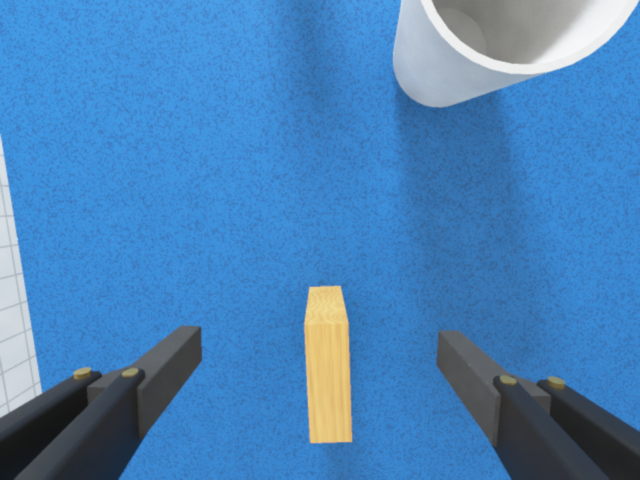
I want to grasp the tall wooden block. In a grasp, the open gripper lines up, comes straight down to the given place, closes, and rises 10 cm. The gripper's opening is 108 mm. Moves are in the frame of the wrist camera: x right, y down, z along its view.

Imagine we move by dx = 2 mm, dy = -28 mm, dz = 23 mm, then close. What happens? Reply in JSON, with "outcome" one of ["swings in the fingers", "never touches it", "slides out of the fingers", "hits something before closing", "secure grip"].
{"outcome": "never touches it"}
